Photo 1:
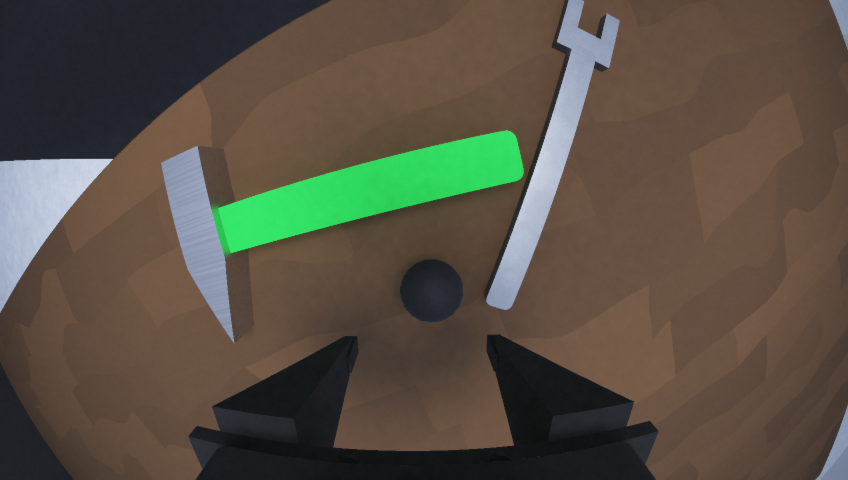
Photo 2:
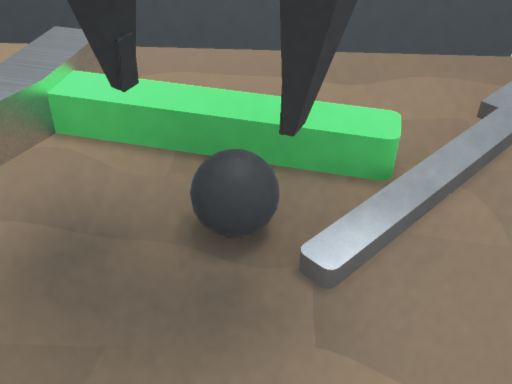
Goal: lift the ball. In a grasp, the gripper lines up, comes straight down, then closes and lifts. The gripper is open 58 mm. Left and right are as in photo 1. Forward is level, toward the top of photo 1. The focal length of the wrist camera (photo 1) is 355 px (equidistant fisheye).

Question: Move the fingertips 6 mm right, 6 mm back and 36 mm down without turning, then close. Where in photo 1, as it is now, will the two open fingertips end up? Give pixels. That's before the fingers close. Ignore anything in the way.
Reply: (380, 325) and (485, 324)

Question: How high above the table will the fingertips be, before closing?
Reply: 23 mm

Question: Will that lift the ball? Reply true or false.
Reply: false

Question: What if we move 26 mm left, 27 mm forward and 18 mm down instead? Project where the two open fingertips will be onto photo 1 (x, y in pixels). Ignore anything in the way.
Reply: (309, 276) and (428, 276)

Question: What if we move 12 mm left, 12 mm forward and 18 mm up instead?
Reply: (318, 335) and (465, 335)

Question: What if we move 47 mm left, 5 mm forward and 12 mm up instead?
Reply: (251, 339) and (379, 345)

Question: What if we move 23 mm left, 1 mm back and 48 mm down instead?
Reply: (333, 308) and (432, 308)

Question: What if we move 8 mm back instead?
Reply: (359, 359) and (485, 358)

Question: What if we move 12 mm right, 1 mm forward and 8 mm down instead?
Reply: (385, 335) and (508, 332)

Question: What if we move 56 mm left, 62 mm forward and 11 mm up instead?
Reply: (218, 212) and (350, 207)
